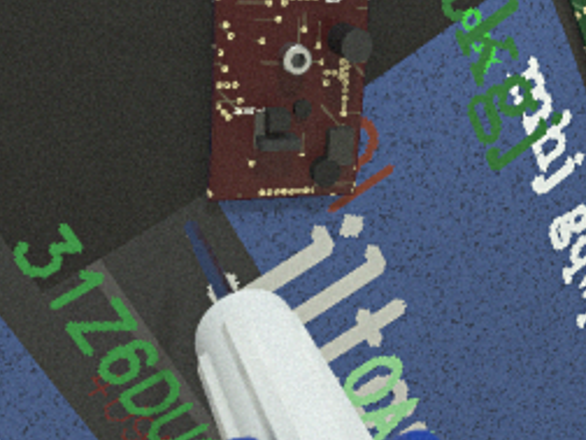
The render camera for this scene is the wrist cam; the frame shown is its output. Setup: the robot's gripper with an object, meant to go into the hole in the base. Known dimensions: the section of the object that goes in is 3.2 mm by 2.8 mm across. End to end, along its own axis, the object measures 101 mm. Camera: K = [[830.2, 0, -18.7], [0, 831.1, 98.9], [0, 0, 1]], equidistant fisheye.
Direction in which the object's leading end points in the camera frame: [0.04, -0.24, 0.97]
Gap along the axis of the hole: 9 mm
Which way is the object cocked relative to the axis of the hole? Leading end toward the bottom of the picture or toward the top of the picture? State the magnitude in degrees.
0°
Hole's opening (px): [298, 60]
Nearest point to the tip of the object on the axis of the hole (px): [314, 70]
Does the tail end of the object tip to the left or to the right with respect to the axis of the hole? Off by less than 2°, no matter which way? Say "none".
none
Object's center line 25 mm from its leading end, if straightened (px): [218, 281]
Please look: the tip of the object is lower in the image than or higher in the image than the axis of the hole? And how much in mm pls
Lower, 33 mm
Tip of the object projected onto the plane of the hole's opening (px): [182, 209]
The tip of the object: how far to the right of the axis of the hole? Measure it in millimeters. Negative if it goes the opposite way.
-23
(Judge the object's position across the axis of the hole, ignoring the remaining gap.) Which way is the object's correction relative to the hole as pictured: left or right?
Right
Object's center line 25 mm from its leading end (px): [218, 281]
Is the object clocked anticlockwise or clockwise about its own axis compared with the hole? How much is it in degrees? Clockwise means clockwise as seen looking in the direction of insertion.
Hard to tell from this view: probably between 19° clockwise and 19° anticlockwise. A closer look or another angle would help.
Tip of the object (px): [191, 226]
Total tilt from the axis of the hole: 0°
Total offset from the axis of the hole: 40 mm
